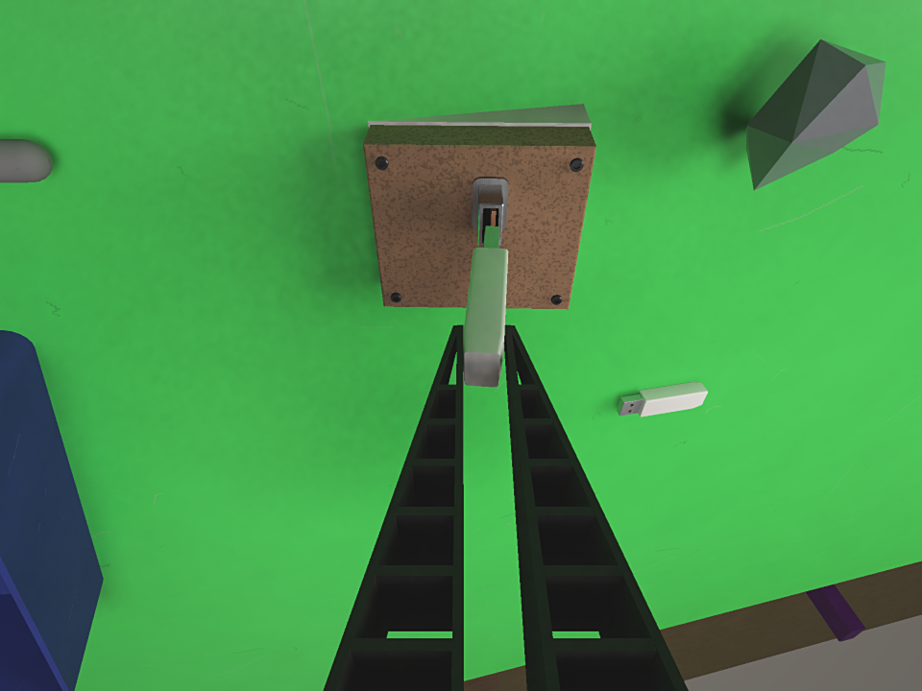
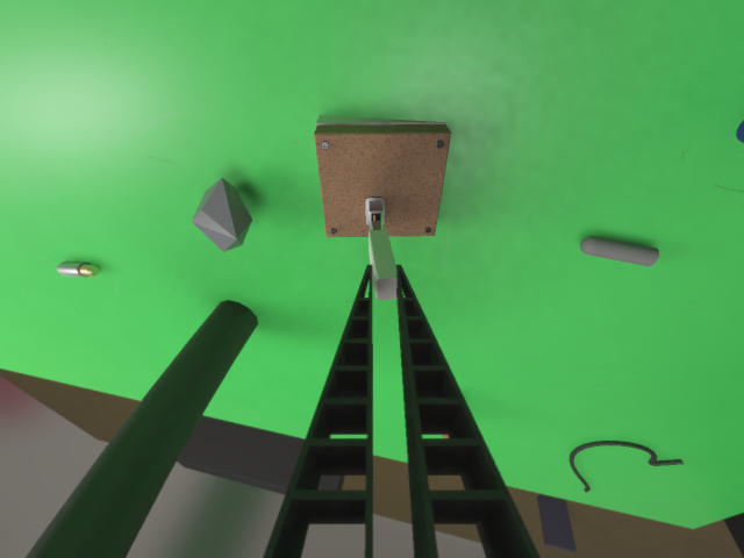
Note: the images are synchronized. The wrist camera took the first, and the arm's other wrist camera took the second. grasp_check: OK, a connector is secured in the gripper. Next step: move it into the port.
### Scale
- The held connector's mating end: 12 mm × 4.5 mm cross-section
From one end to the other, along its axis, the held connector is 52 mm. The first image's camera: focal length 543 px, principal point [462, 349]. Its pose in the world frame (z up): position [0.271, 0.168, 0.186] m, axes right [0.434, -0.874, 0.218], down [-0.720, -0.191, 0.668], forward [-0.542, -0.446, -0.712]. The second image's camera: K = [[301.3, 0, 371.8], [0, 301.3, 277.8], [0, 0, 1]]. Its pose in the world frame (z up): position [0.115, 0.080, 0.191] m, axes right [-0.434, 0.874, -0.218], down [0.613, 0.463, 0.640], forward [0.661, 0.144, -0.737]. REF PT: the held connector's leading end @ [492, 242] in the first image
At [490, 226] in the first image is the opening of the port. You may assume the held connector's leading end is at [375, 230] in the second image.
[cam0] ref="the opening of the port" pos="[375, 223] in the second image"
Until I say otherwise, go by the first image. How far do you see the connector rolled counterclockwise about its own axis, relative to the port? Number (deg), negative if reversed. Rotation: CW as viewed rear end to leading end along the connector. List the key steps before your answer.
Across its leading end, its midline runs from [484, 242] to [499, 243]
Matched to the port, that would run from [484, 242] to [499, 243]
So it's rolled about 0°
Final answer: 0

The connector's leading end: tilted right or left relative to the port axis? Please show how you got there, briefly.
Leading end at [492, 242]
50 mm back along its center line: [482, 364]
If it were straight, that would be at [495, 357]
The difference has a component of 14.0 px left
At about 4.22 px/mm, that's 14.0 / 4.22 = 3.3 mm
Its rear end leans asin(3.3 / 50) = 4° that way, so its leading end points right
Final answer: Right

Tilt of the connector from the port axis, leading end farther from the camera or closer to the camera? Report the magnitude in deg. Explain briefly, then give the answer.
Leading end at [492, 242]
50 mm back along its center line: [482, 364]
If it were straight, that would be at [495, 357]
The difference has a component of 7.4 px farther from the camera
At about 3.02 px/mm, that's 7.4 / 3.02 = 2.5 mm
Its rear end leans asin(2.5 / 50) = 3° that way, so its leading end points closer to the camera
Final answer: Closer, 3°
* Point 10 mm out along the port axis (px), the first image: [490, 243]
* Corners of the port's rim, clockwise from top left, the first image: [482, 208], [499, 208], [497, 243], [481, 243]
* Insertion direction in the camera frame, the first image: [0.02, -0.68, 0.73]
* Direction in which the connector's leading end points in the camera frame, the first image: [0.09, -0.72, 0.69]
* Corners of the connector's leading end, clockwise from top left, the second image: [371, 220], [379, 220], [379, 239], [371, 239]
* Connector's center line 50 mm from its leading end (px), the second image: [386, 286]
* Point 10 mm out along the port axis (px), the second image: [376, 232]
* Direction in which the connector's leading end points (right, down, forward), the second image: [-0.09, -0.61, 0.79]
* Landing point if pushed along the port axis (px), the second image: [375, 222]
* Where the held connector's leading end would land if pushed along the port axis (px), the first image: [491, 227]

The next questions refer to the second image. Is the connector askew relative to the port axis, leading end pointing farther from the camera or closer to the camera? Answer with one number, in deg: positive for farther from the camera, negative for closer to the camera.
3
